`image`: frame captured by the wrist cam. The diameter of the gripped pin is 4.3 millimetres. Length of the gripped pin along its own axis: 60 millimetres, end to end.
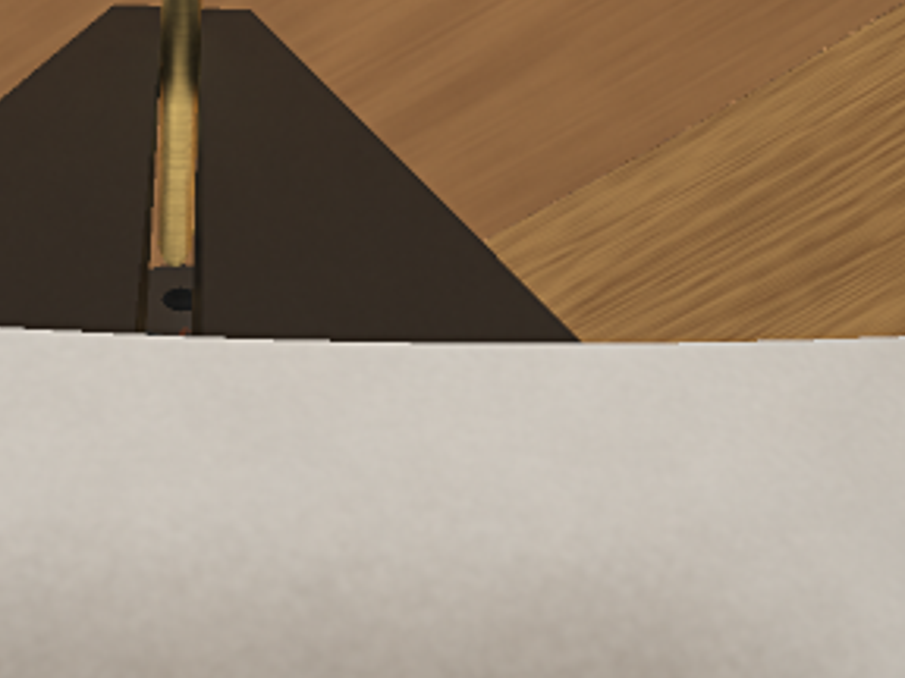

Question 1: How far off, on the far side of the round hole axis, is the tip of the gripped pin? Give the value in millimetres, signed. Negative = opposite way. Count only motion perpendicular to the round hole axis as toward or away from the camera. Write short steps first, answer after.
Leading end at [174, 258], round hole at [181, 299]
Gap along the axis ≈ 10.1 mm
Pushed straight in, it lands at [172, 319]
Its miss has a component of 20.6 px closer to the camera
Scale that way ≈ 4.61 px/mm
Offset = 20.6 / 4.61 = 4.5 mm
So: -4.5
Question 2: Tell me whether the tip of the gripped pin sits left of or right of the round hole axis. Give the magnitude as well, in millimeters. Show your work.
Leading end at [174, 258], round hole at [181, 299]
Gap along the axis ≈ 10.1 mm
Pushed straight in, it lands at [172, 319]
Its miss has a component of 8.4 px left
Scale that way ≈ 7.44 px/mm
Offset = 8.4 / 7.44 = 1.1 mm
So: Left, 1.1 mm
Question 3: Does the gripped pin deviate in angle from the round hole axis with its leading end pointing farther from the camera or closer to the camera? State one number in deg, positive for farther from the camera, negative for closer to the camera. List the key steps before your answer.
If it were straight, the gripped pin would be seen about 54° from end-on
It's seen about 44° from end-on
Its tail end leans 54 - 44 = 10° closer to the camera, so its leading end points farther from the camera
So: 10
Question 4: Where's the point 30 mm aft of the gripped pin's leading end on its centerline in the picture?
[180, 73]
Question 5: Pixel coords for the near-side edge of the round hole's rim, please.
[181, 311]
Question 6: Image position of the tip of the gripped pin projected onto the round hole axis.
[183, 239]
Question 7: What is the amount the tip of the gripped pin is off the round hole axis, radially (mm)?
4.6 mm
